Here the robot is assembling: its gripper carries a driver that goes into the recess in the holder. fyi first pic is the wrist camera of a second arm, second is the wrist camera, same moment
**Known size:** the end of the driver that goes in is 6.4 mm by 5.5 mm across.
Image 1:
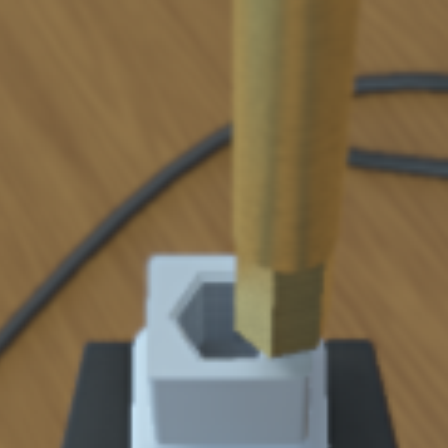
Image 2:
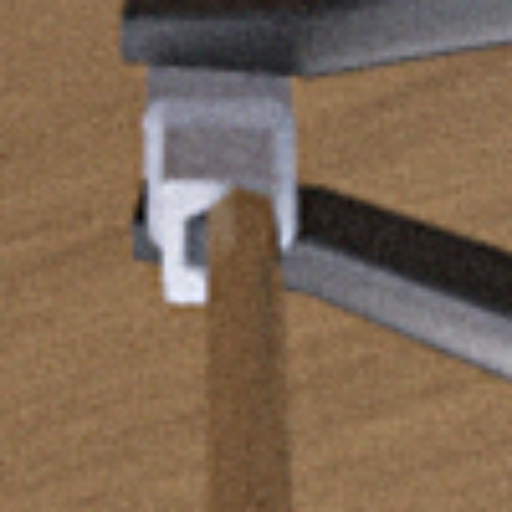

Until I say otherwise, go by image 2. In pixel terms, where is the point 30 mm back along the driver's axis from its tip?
[247, 437]

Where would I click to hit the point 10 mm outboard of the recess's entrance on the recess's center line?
[221, 310]

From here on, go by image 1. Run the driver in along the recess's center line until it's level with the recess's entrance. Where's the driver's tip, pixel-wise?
[282, 340]

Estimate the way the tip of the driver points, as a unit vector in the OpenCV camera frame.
[-0.03, 0.49, 0.87]

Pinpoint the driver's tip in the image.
[282, 322]

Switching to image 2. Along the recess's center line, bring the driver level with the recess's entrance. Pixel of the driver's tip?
[243, 204]

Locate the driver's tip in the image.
[244, 218]

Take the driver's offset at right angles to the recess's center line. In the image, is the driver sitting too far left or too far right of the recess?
Right

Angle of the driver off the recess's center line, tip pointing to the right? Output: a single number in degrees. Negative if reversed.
0.0

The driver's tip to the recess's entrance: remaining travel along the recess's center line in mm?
2.1 mm

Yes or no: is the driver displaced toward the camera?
Yes

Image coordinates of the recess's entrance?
[221, 242]

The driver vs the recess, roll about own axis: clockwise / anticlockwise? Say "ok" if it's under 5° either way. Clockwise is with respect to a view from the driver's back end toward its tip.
Anticlockwise

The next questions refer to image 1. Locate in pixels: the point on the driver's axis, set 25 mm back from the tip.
[294, 52]

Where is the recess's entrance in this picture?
[229, 315]

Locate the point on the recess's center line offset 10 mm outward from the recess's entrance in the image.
[228, 223]

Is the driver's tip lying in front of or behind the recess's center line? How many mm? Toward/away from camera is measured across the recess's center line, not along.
In front, 1.9 mm

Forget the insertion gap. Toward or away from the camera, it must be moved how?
Away from the camera

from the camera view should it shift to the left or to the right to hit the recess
to the left

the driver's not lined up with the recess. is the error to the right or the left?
to the right
